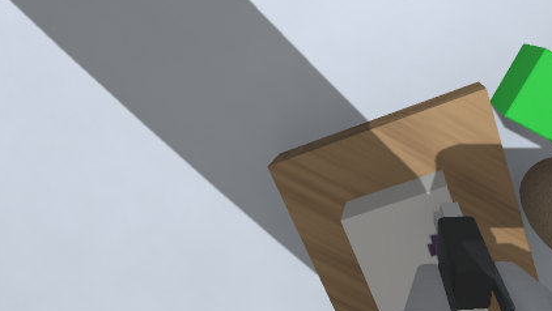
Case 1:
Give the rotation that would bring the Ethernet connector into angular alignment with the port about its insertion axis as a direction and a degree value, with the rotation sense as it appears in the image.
anticlockwise 18.4 deg

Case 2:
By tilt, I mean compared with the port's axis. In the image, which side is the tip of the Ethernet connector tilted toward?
Left

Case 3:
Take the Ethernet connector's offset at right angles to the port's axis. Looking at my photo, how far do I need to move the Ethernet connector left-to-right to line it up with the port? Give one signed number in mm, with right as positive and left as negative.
-4.2 mm

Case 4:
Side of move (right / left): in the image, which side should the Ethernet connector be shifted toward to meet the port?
Left

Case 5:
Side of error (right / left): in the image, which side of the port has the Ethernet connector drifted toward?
Right

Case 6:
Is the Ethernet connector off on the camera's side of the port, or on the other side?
the camera's side

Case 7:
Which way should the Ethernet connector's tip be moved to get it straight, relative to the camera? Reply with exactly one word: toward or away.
away
